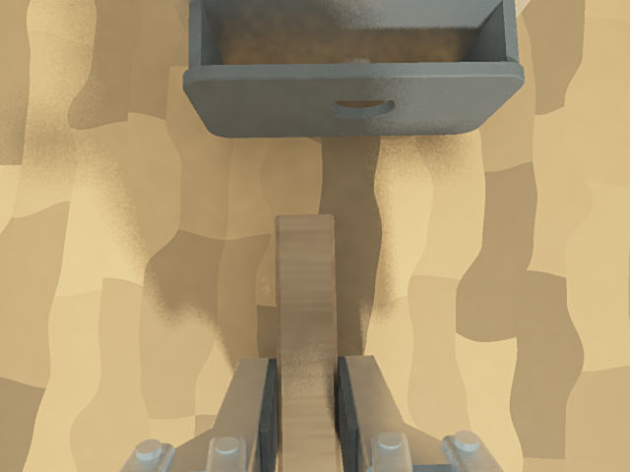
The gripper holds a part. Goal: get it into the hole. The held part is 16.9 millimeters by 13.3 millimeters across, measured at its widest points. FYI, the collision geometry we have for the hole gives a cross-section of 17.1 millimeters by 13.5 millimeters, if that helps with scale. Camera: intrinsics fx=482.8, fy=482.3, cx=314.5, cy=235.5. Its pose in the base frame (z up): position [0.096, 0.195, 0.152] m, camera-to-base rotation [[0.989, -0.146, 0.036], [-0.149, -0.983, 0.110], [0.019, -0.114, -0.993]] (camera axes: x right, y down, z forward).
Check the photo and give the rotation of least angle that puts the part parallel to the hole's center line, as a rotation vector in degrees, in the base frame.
[0, 0, 0]
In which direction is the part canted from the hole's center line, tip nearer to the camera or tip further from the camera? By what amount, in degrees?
0.0°
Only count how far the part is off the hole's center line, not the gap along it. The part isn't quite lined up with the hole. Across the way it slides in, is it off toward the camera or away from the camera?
away
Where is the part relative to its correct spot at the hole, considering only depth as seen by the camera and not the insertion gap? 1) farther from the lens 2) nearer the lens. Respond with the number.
1
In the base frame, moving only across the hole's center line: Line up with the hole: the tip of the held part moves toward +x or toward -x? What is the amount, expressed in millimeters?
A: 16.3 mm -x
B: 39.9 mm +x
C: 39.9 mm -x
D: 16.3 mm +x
D
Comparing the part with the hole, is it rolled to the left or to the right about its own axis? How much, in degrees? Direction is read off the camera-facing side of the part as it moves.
0.0°
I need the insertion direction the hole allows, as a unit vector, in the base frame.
[0.13, 0.99, 0.00]
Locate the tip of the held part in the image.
[304, 217]
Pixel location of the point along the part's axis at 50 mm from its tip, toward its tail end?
[307, 397]
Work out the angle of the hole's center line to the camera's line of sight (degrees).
68.9°
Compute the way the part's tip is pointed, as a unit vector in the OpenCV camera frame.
[-0.02, -0.99, 0.11]
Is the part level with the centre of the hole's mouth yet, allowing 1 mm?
No
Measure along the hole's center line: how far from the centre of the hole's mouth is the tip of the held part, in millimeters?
28.0 mm
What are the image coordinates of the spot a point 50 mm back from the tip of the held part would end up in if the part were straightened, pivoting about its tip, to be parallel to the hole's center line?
[307, 397]
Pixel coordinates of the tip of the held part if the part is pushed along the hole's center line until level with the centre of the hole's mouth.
[302, 122]
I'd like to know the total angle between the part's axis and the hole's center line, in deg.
0.0°
